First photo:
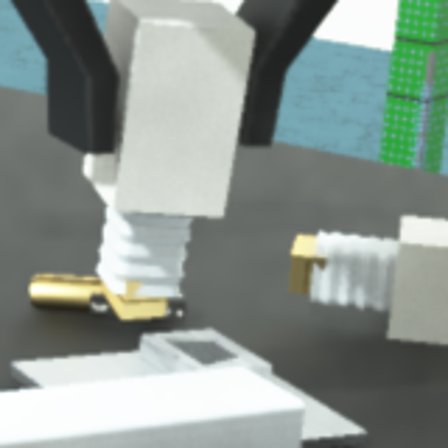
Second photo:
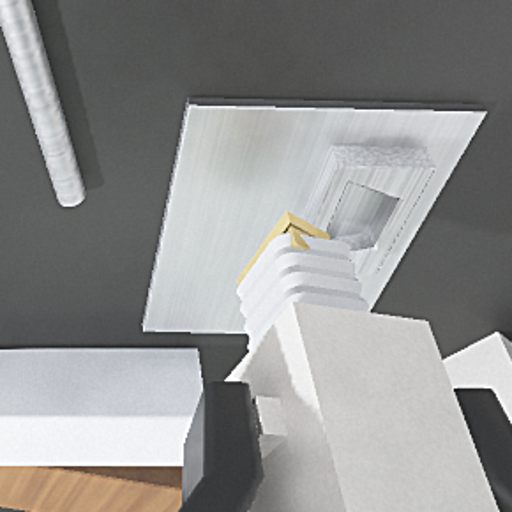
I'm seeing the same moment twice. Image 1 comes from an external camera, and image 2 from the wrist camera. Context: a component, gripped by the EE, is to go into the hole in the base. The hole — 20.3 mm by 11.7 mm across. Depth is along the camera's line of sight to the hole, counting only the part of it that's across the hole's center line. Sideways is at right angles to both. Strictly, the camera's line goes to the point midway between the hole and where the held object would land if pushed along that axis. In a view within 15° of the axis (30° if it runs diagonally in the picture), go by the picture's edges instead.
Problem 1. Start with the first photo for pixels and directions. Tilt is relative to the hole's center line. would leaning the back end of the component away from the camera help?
yes
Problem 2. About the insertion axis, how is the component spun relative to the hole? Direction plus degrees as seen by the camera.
CW 13°
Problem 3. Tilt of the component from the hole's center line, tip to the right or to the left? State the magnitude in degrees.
4° left
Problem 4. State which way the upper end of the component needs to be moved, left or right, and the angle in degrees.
Left, 4 degrees
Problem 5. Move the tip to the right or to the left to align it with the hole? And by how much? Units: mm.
17.2 mm right
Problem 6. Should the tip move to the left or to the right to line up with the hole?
Right
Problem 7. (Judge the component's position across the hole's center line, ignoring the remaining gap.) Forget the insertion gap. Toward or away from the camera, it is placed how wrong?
Too much toward the camera
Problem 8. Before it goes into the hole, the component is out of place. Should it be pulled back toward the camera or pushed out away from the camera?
Pushed out
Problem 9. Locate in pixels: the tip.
(134, 305)
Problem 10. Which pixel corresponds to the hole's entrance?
(205, 349)
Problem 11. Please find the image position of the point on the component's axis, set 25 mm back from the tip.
(151, 200)
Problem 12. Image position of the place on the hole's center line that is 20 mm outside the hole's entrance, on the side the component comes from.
(213, 265)
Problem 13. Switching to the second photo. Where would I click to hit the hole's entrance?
(358, 225)
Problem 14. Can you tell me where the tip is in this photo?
(285, 249)
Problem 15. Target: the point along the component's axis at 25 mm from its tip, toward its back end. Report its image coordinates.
(312, 351)
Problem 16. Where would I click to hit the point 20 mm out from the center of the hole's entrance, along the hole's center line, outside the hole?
(383, 294)
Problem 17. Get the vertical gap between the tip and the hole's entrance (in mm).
11.0
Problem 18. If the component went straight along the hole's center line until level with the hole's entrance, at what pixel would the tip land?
(276, 212)
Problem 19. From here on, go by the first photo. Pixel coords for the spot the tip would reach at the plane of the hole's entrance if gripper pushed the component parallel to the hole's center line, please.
(130, 351)
